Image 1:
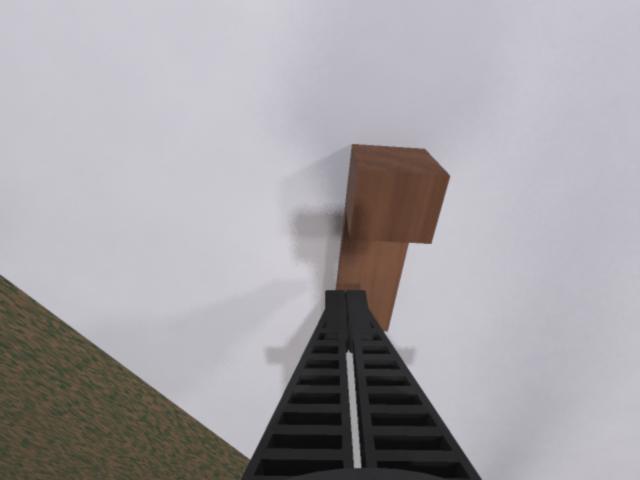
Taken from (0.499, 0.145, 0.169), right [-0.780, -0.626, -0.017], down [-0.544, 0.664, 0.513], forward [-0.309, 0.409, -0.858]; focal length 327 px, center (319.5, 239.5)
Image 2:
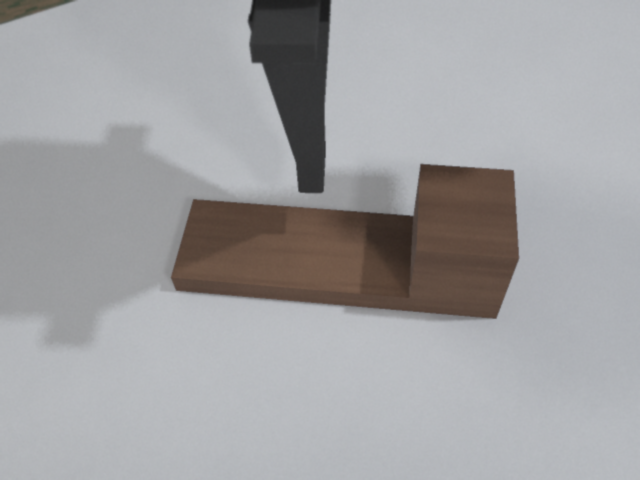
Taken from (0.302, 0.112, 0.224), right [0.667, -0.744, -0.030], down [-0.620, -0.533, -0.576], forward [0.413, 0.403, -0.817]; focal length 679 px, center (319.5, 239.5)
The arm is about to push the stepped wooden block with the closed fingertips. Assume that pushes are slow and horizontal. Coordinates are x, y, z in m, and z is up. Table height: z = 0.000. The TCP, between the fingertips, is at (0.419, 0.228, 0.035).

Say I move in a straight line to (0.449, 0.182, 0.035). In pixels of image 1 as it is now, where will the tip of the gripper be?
(362, 201)

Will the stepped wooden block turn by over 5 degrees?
Yes
